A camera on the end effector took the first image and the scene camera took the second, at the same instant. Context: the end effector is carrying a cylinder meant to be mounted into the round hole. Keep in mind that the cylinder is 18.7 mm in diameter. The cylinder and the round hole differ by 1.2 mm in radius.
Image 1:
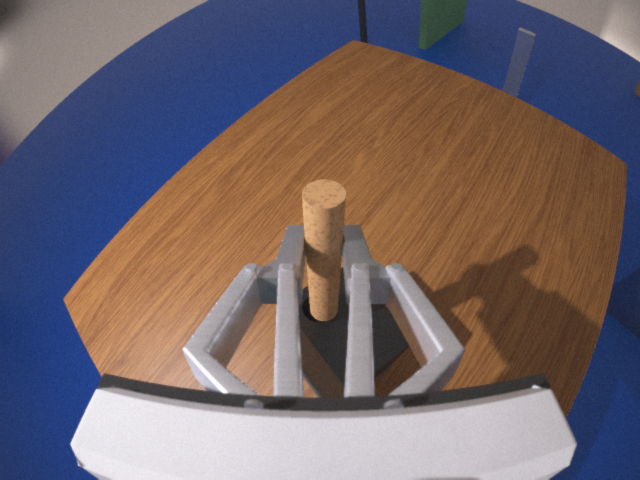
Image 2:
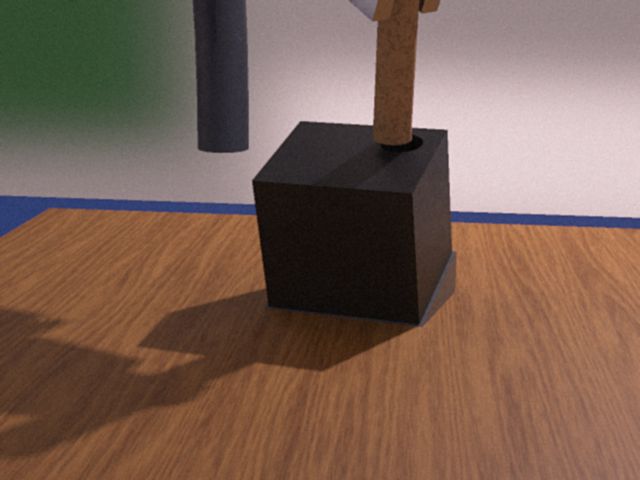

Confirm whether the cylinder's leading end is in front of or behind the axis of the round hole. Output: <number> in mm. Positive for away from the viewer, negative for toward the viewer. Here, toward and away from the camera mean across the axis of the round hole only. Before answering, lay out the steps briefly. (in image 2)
Image 2: tip at (391, 137), round hole at (401, 143)
Image 1: tip at (323, 308), round hole at (317, 308)
Let g be the gap along the axis, d the offset away from image 2's camera, and s the offset to the right in image 2
s ≈ -4.6 mm
In image 2 it looks 2.8 mm out along the axis: 0.9 g + 0.43 d = 2.8
In image 1 it looks 0.7 mm out along the axis: 0.48 g - 0.8 d + 0.37 s = 0.7
Solving: g = 3.5 mm, d = -0.9 mm
Answer: -0.9

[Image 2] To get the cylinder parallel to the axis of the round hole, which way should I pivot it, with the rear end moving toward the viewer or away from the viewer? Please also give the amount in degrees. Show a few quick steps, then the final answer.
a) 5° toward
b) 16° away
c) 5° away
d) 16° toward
If it were straight, the cylinder would be seen about 65° from end-on
It's seen about 70° from end-on
Its rear end leans 70 - 65 = 5° away from the viewer, so its tip points toward the viewer
Answer: a

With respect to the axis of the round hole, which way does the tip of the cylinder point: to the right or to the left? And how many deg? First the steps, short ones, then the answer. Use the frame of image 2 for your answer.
Tip at (391, 137)
50 mm back along its center line: (397, 36)
If it were straight, that would be at (385, 39)
The difference has a component of 11.5 px to the right
At about 2.17 px/mm, that's 11.5 / 2.17 = 5.3 mm
Its rear end leans asin(5.3 / 50) = 6° that way, so its tip points to the left
Answer: left, 6°
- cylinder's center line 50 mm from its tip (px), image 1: (323, 266)
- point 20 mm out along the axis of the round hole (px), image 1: (320, 293)
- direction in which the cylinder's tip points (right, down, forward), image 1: [0.00, 0.63, 0.77]
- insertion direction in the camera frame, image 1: [-0.13, 0.63, 0.76]
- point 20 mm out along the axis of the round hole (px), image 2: (399, 105)
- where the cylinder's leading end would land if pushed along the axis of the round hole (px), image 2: (392, 144)
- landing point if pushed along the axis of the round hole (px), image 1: (323, 311)

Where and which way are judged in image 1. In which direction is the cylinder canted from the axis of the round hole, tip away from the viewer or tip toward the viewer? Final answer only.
away
